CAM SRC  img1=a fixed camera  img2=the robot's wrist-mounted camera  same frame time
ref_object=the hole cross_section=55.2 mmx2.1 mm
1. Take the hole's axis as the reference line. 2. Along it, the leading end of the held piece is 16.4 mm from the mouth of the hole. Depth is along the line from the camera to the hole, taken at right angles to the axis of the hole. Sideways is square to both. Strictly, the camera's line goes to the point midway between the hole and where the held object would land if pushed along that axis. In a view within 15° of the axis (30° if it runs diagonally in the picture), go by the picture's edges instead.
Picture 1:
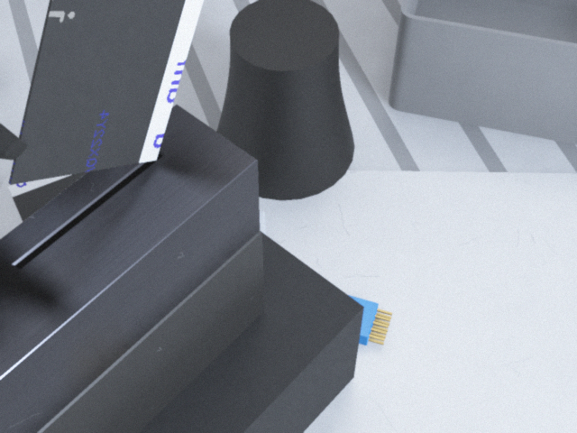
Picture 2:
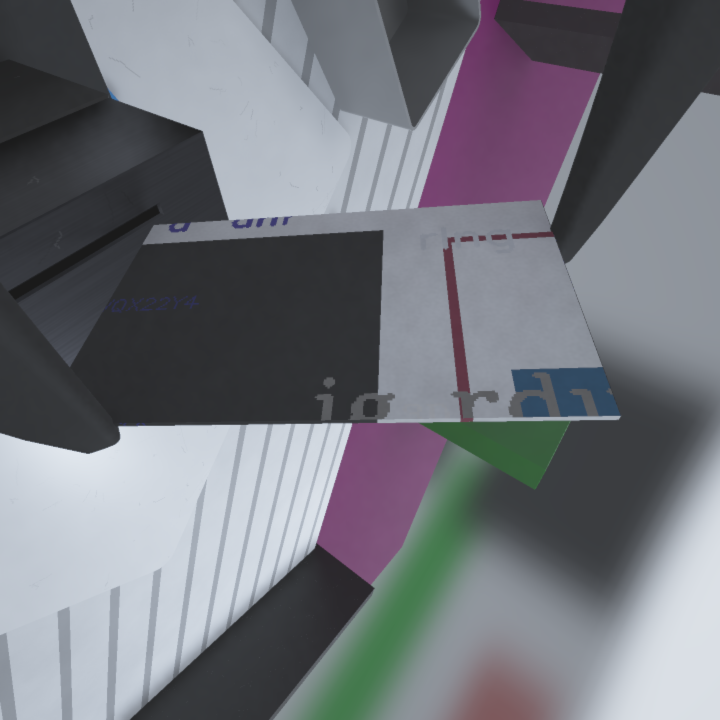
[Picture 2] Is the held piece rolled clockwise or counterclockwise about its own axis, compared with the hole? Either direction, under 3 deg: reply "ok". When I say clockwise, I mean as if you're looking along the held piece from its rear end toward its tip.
ok
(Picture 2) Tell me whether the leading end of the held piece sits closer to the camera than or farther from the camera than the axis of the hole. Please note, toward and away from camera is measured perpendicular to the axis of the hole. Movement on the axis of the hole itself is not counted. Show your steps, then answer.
Picture 2: tip at (106, 307), hole at (50, 274)
Picture 1: tip at (88, 171), hole at (91, 206)
Let g be the gap along the axis, d the offset away from picture 2's camera, and s the offset downward in picture 2
s ≈ -0.8 mm
In picture 2 it looks 10.4 mm out along the axis: 0.55 g + 0.84 d + 0.01 s = 10.4
In picture 1 it looks 9.8 mm out along the axis: 0.62 g - 0.52 d - 0.59 s = 9.8
Solving: g = 16.4 mm, d = 1.6 mm
Final answer: farther
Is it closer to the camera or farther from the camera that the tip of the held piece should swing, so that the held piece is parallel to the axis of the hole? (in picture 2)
farther
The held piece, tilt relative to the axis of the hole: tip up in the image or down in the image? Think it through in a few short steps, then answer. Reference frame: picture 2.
Tip at (106, 307)
50 mm back along its center line: (364, 295)
If it were straight, that would be at (302, 437)
The difference has a component of 161.0 px up in the image
At about 5.96 px/mm, that's 161.0 / 5.96 = 27.0 mm
Its rear end leans asin(27.0 / 50) = 33° that way, so its tip points down in the image
Final answer: down
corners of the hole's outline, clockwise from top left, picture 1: (15, 263), (157, 151), (162, 155), (20, 267)
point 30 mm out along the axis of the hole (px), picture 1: (72, 139)
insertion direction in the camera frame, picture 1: [-0.01, 0.59, 0.81]
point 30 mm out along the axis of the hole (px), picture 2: (141, 335)
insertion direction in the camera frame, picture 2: [-0.80, -0.44, 0.40]
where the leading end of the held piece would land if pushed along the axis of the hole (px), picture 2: (60, 276)
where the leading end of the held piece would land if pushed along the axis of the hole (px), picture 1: (98, 206)
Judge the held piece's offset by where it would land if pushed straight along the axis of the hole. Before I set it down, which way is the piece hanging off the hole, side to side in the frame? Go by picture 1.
Right
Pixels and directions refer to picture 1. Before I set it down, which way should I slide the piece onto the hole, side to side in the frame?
Left
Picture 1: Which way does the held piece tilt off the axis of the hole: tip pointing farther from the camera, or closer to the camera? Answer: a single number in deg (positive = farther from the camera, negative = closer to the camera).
-21
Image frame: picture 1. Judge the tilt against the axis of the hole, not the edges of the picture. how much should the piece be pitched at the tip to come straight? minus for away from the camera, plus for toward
-21°
